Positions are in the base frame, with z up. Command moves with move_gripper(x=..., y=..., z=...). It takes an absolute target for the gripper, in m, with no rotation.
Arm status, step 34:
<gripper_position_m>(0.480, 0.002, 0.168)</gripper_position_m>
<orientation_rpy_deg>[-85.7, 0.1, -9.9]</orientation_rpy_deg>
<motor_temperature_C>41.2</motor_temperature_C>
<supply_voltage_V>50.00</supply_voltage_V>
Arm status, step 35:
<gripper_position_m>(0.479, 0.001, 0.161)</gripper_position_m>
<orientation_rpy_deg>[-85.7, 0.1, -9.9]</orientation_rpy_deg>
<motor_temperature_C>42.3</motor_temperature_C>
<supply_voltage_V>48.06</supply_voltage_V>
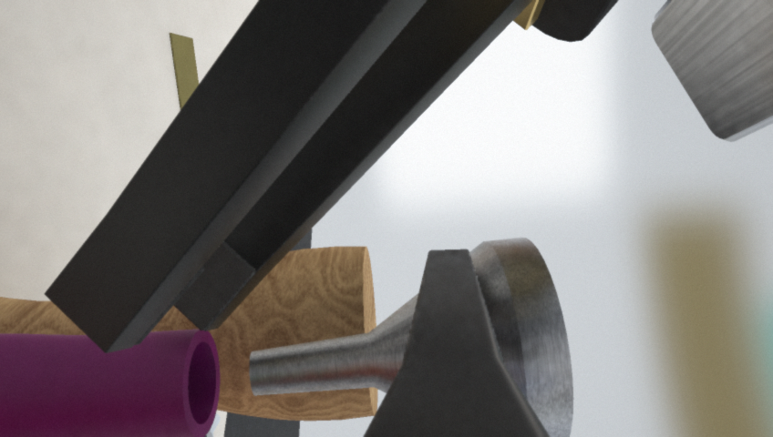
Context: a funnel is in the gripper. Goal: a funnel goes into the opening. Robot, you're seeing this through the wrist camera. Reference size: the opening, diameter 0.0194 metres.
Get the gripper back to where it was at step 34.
move_gripper(x=0.480, y=0.002, z=0.168)
